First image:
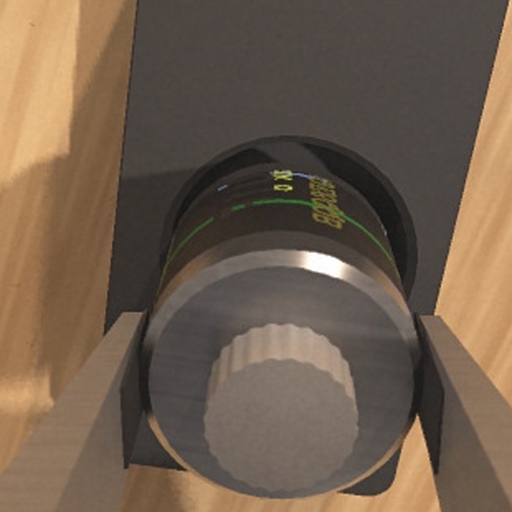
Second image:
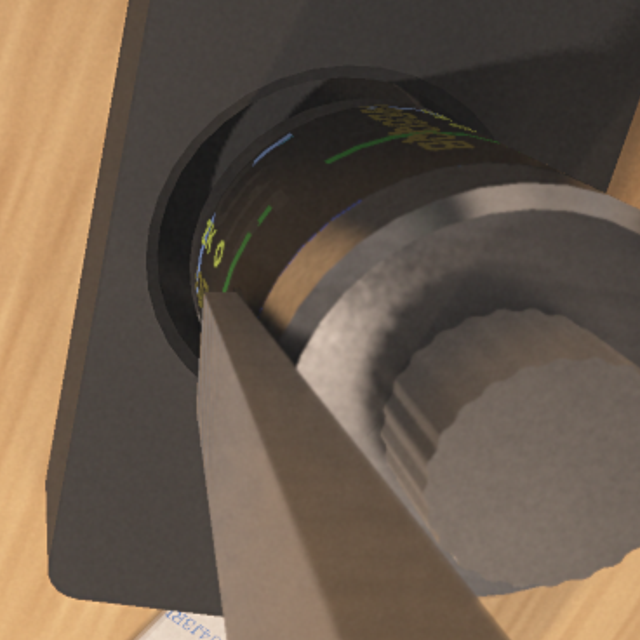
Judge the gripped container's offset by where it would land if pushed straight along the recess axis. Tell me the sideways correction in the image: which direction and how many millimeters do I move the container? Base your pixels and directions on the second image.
Left, 1.7 mm
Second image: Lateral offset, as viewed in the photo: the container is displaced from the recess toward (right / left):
Right
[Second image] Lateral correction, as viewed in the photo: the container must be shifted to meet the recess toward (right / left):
Left
